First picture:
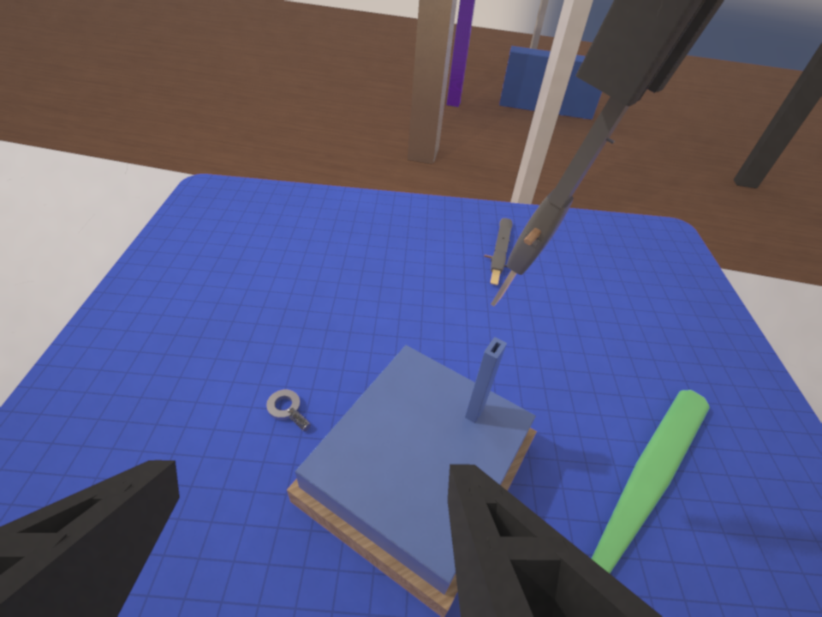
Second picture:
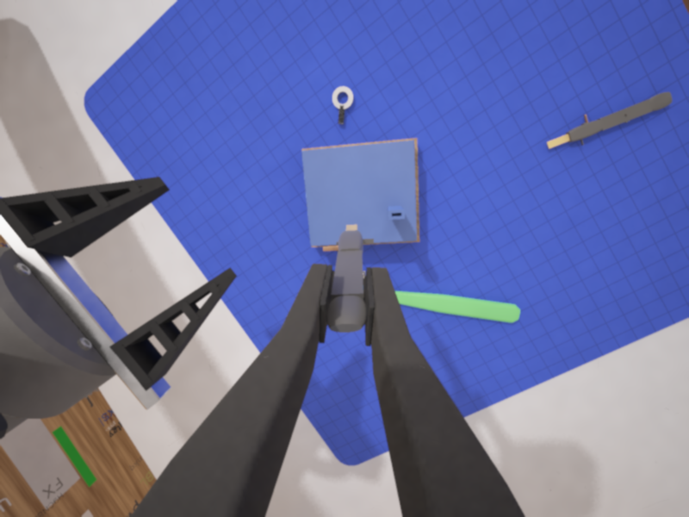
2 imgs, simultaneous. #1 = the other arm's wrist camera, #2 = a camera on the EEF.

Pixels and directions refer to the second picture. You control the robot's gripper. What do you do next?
Tilt the gripped component's tail end 5 degrees left and 11 degrees up in the image, pivoting on its tip. Shift the gripped component 21 mm right and 2 mm up in the image. Then push it straight in.
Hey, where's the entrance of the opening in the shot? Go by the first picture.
x=495, y=347
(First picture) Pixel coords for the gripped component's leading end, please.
x=495, y=301
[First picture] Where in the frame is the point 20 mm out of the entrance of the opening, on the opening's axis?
x=508, y=309
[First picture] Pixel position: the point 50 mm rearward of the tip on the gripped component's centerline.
x=600, y=133
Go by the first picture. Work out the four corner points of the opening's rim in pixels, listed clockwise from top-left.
x=496, y=341, x=501, y=343, x=494, y=353, x=490, y=351
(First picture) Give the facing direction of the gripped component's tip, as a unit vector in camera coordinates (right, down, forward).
[-0.27, 0.64, 0.72]
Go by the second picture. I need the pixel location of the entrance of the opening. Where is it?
x=396, y=214
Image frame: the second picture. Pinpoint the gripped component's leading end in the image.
x=351, y=225
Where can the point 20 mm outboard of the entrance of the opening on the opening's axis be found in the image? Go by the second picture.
x=397, y=217
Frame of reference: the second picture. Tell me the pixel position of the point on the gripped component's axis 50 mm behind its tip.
x=349, y=273
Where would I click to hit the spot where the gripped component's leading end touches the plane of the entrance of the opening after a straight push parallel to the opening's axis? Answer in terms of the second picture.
x=359, y=218
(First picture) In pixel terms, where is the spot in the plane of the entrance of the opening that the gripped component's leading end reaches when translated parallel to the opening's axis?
x=470, y=388
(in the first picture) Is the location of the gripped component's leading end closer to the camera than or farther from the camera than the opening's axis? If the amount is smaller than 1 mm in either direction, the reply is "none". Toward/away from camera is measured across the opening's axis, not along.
Closer
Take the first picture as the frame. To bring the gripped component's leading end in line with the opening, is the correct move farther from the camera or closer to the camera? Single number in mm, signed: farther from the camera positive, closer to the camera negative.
21
